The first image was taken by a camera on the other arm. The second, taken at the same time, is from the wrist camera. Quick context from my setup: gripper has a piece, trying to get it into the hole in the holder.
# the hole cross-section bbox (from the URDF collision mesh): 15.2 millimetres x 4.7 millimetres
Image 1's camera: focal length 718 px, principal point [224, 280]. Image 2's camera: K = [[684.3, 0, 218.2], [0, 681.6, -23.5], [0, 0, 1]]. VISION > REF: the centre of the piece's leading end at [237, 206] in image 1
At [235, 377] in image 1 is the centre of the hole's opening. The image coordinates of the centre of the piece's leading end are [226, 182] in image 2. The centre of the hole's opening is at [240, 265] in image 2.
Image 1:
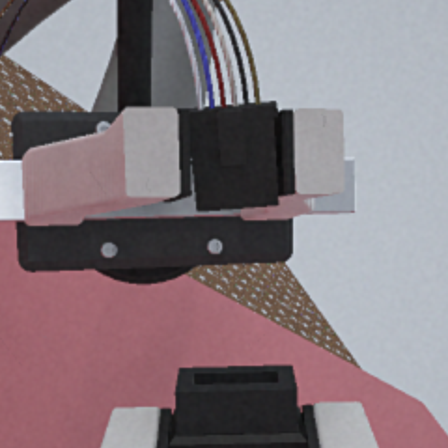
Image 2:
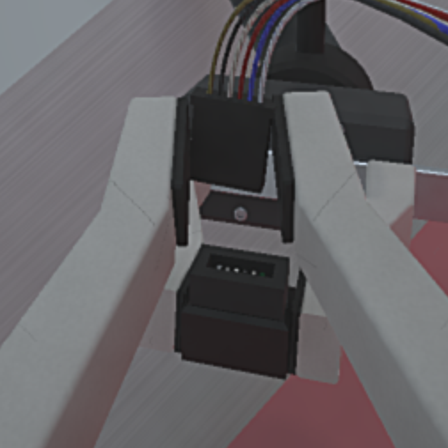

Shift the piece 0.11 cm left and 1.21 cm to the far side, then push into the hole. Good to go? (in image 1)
No. That move goes the wrong way. Swing the piece's back end 3° right and 6° to the far side, pivoting on its leading end. Shift the piece 0.11 cm left and 1.21 cm to the near side. Then guide it straight in.
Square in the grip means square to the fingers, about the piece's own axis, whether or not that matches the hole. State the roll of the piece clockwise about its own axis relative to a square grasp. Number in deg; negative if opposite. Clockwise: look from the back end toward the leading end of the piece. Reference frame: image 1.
13
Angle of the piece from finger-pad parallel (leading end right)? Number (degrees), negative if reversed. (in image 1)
7
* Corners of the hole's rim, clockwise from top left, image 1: [194, 373], [277, 371], [279, 382], [192, 384]
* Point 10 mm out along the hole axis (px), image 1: [234, 325]
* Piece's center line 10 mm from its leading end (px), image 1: [233, 152]
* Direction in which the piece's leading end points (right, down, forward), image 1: [0.09, 0.92, 0.37]
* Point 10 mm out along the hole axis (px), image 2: [241, 227]
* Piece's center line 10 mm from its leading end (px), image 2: [230, 136]
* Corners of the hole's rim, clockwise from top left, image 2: [210, 253], [275, 263], [272, 278], [205, 267]
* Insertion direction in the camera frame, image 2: [-0.01, 0.96, 0.28]
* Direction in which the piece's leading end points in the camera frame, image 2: [-0.09, 0.98, 0.19]
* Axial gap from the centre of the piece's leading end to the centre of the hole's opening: 2.90 cm
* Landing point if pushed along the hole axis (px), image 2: [224, 302]
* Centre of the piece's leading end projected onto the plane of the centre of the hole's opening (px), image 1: [241, 352]
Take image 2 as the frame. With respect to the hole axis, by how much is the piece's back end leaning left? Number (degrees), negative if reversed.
-4
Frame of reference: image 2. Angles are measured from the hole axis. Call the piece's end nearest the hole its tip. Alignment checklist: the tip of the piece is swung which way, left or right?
left
